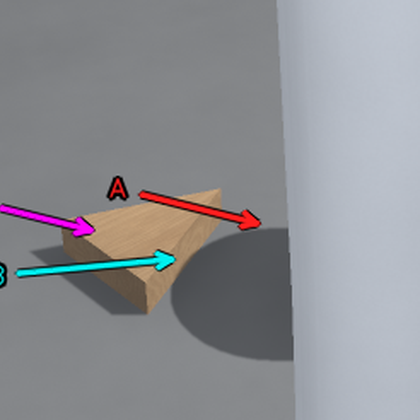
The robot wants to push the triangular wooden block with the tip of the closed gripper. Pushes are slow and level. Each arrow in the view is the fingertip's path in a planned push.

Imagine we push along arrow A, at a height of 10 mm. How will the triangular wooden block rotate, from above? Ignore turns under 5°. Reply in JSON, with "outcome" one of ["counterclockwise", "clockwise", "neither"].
{"outcome": "clockwise"}
